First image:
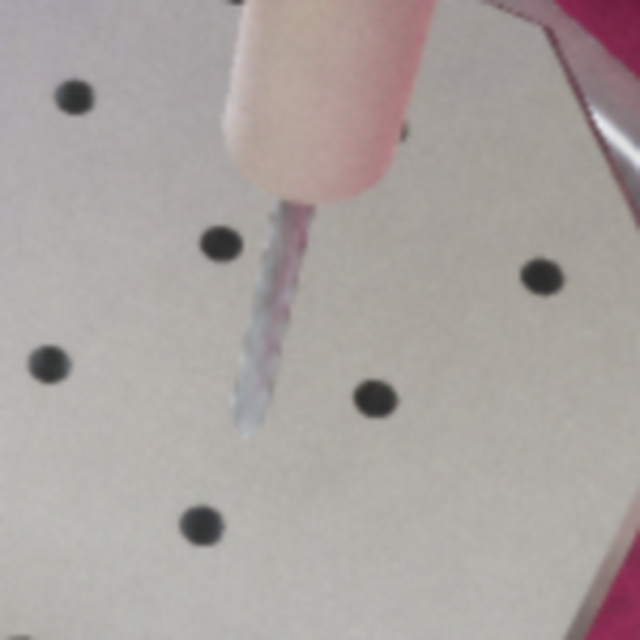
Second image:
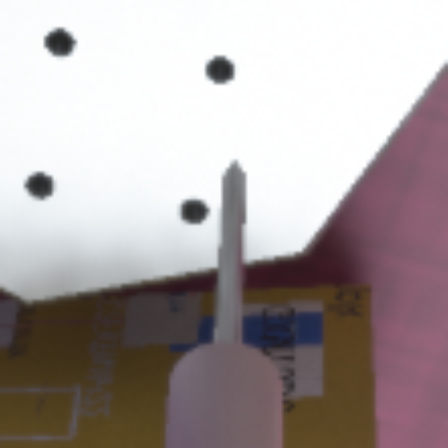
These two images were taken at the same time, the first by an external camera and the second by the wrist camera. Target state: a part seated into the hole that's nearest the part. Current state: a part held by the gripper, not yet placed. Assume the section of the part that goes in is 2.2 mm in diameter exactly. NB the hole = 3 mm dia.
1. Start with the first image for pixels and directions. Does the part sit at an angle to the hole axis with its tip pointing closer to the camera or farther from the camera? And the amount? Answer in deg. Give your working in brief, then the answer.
If it were straight, the part would be seen about 29° from end-on
It's seen about 26° from end-on
Its back end leans 29 - 26 = 3° closer to the camera, so its tip points farther from the camera
=> farther, 3°

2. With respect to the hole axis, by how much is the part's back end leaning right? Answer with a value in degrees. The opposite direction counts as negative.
-1

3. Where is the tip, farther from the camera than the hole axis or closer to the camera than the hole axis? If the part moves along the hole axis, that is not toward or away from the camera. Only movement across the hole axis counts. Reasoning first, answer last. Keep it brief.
The first image: tip at (243, 436), hole at (202, 526)
The second image: tip at (235, 159), hole at (220, 70)
Let g be the gap along the axis, d the offset away from the first image's camera, and s the offset to the right in the first image
s ≈ 1.1 mm
In the first image it looks 5.9 mm out along the axis: 0.46 g + 0.89 d - 0.01 s = 5.9
In the second image it looks 7.7 mm out along the axis: 0.41 g - 0.79 d - 0.45 s = 7.7
Solving: g = 16.4 mm, d = -1.8 mm
=> closer

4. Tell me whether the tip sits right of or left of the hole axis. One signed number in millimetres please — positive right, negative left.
1.1
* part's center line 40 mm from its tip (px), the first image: (321, 83)
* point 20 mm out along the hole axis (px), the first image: (239, 375)
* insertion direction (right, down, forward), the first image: [0.02, 0.48, 0.88]
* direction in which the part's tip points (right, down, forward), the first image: [0.05, 0.45, 0.89]
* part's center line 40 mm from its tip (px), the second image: (224, 421)
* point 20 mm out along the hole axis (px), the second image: (213, 165)
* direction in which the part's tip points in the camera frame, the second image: [0.03, -0.63, 0.77]
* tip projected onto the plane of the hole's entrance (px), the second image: (239, 82)
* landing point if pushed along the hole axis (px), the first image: (212, 555)

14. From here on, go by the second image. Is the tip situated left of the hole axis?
no
